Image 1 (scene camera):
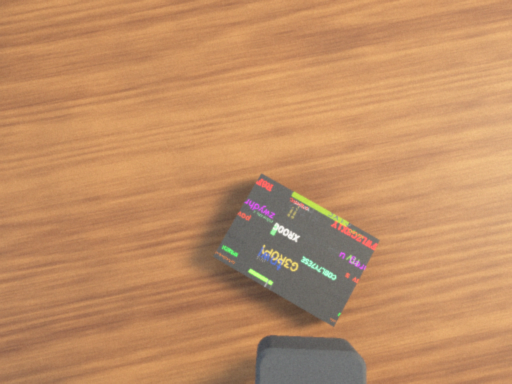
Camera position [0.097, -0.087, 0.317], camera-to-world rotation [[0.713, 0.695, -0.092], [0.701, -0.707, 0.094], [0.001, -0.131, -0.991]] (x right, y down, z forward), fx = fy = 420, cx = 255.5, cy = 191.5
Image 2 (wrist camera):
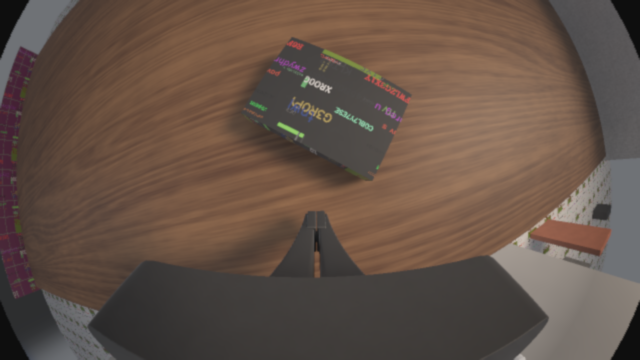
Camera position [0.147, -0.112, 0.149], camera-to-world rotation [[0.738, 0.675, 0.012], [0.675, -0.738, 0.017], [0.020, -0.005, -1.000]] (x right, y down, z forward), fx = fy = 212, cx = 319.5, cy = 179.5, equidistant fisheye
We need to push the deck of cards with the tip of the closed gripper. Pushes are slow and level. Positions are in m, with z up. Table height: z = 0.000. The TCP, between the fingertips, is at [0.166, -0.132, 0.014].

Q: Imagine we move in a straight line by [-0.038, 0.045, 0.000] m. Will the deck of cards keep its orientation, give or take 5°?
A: Yes.
